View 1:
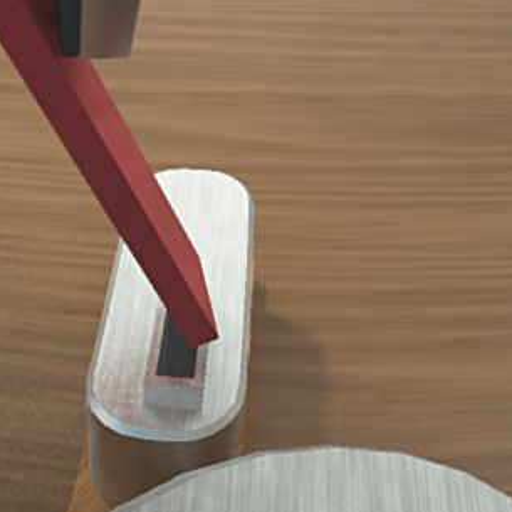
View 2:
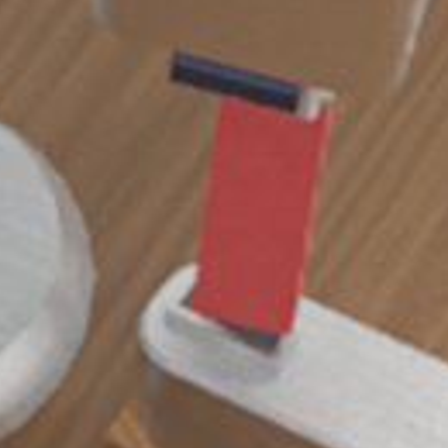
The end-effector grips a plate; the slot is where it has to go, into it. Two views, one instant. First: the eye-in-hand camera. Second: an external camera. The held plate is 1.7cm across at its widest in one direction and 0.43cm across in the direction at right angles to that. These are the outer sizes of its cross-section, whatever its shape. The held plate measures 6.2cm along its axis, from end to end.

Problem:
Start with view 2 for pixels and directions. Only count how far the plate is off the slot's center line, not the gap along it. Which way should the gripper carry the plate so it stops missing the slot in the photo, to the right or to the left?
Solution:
It should carry it to the left.

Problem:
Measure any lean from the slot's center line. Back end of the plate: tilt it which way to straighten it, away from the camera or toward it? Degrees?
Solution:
Toward the camera, 22°

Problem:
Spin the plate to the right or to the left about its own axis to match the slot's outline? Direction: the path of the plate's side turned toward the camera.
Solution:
left

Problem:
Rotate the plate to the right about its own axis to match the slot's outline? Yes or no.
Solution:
no

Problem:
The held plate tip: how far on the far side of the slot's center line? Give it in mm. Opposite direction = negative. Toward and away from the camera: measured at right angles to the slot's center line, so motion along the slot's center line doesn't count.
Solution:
-2.9
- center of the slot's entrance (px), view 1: [181, 329]
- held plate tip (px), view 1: [196, 301]
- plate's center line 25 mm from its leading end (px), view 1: [132, 192]
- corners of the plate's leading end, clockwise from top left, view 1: [175, 267], [200, 257], [219, 339], [191, 349]
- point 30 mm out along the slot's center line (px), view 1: [188, 178]
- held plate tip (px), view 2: [242, 318]
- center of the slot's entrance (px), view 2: [233, 315]
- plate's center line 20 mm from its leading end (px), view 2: [258, 213]
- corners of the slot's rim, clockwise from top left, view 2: [193, 281], [290, 326], [273, 350], [176, 305]
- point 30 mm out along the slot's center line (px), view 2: [237, 204]
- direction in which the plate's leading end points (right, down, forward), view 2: [-0.08, 0.79, 0.60]
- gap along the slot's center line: 3.5 mm
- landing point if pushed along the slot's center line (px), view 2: [242, 330]
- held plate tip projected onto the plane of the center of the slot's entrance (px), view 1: [195, 316]

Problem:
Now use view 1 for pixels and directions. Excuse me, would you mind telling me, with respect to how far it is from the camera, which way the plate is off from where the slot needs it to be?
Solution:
Too far from the camera

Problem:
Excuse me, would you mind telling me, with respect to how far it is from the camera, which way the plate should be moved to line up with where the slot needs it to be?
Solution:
Nearer the camera
